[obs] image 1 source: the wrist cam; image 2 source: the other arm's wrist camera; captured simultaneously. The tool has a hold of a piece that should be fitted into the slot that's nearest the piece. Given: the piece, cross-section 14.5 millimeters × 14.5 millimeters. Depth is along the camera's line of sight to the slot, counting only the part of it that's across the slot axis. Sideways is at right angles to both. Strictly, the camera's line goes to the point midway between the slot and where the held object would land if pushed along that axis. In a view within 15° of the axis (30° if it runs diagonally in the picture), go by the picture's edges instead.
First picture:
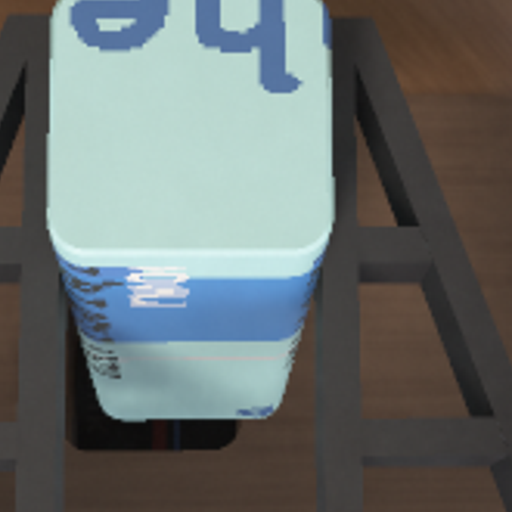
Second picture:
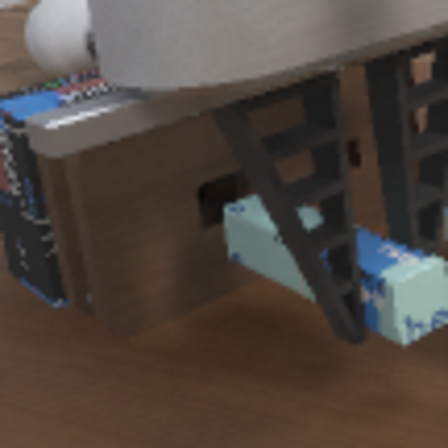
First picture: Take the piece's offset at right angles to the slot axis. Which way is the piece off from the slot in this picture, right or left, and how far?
Right, 3.4 mm
